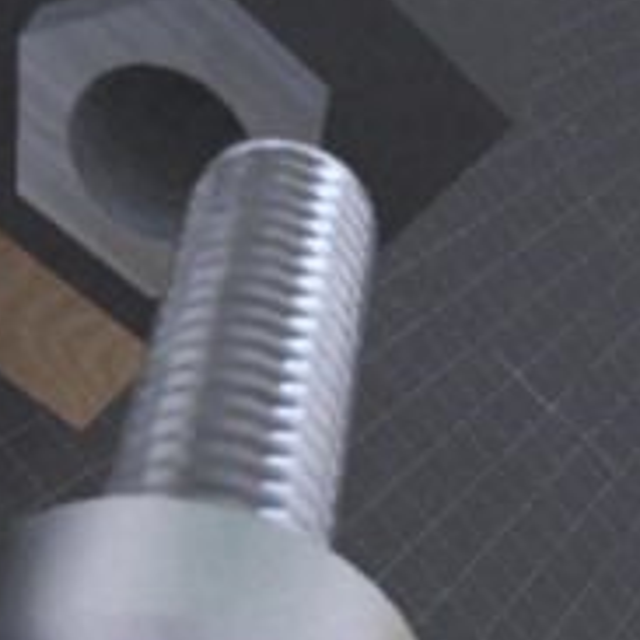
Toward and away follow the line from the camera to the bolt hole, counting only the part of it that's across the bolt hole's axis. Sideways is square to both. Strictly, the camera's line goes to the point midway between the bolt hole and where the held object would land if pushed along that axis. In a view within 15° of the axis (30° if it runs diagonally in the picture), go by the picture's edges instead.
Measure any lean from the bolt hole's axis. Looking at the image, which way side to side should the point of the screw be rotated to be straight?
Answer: Right
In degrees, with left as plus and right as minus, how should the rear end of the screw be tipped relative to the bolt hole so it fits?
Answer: +4.6°
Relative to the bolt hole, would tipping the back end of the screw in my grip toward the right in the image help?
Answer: No
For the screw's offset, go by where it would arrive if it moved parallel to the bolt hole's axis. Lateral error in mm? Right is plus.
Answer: 11.2 mm
